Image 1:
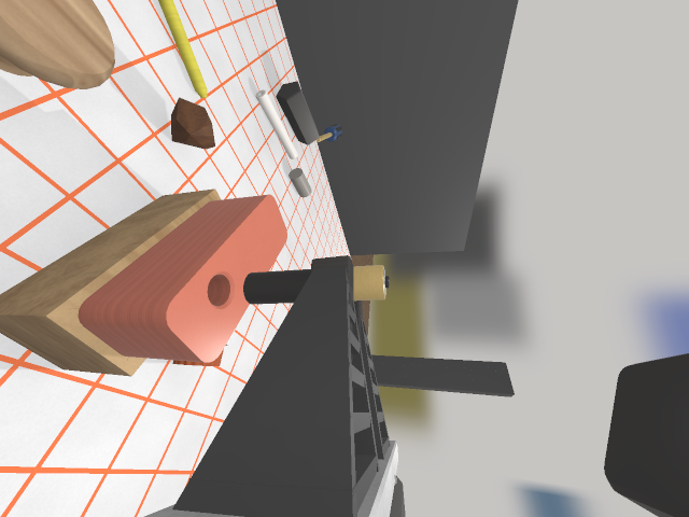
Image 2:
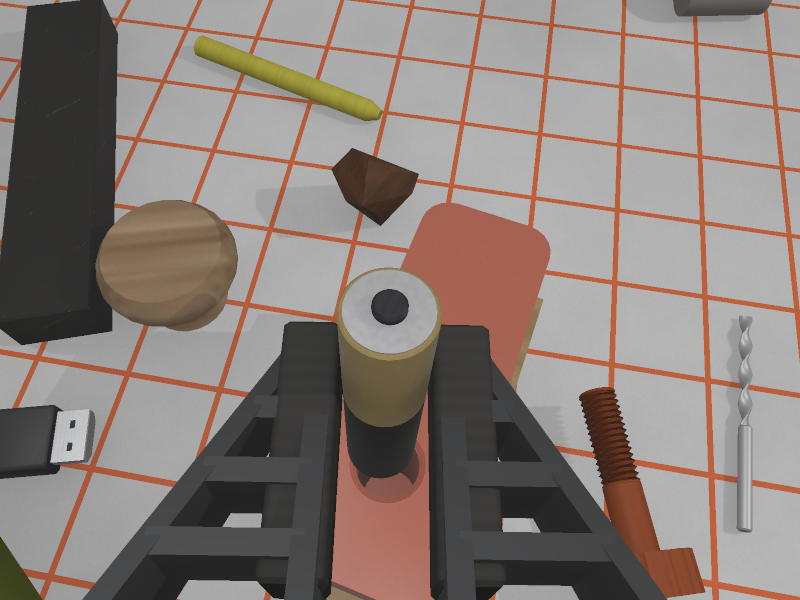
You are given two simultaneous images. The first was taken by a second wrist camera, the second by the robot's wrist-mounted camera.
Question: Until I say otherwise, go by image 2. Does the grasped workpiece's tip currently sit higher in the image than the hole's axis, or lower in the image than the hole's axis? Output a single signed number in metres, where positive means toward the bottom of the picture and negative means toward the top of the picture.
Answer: -0.0001

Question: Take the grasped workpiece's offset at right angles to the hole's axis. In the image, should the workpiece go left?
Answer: No

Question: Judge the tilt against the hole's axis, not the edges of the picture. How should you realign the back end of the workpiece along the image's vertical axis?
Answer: Tilt it down

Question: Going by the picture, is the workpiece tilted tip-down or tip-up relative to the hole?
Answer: tip-down

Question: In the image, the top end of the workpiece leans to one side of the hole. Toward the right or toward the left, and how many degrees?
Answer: Toward the right, 2.2°
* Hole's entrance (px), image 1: [222, 290]
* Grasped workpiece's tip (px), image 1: [251, 288]
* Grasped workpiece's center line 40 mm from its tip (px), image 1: [371, 282]
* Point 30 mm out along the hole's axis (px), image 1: [302, 289]
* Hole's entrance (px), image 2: [387, 464]
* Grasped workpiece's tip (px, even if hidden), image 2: [380, 445]
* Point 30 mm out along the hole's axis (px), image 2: [385, 412]
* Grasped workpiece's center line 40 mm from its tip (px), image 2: [388, 328]
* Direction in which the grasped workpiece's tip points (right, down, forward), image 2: [-0.05, 0.50, 0.87]
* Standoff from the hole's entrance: 0.0122 m
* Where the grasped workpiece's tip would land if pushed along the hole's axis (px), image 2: [382, 463]
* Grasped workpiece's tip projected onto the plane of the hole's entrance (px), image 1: [220, 288]
